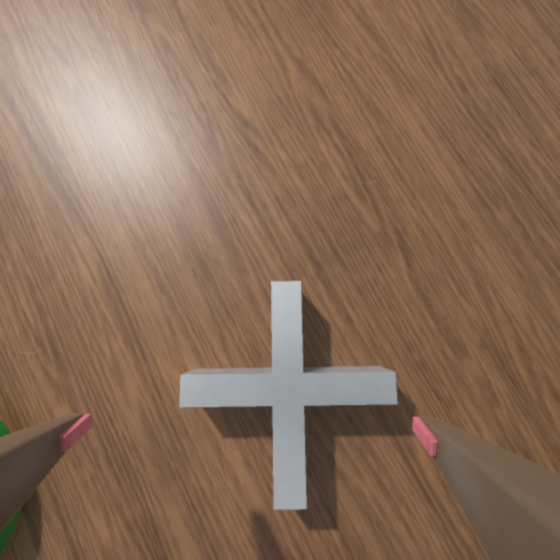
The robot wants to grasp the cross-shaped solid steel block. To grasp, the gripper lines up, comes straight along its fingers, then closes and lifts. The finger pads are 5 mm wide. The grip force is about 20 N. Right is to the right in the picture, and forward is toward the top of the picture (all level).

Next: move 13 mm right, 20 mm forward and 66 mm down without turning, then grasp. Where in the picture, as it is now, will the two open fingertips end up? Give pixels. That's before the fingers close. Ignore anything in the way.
(189, 348) and (386, 349)

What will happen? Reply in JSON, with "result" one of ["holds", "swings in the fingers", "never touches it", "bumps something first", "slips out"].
{"result": "holds"}

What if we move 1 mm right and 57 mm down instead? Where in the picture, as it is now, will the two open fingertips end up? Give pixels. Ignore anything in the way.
(158, 390) and (370, 392)

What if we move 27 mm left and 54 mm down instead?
(98, 391) and (314, 393)
